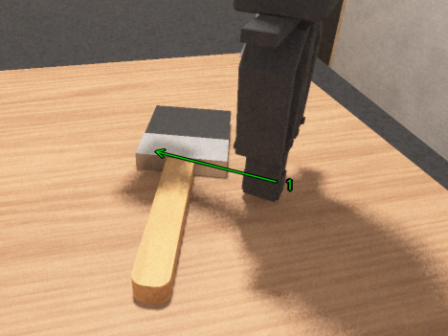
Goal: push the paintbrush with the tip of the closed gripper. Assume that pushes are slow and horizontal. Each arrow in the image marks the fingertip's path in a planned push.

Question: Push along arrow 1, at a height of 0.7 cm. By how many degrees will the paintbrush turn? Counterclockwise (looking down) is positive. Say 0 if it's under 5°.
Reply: 11
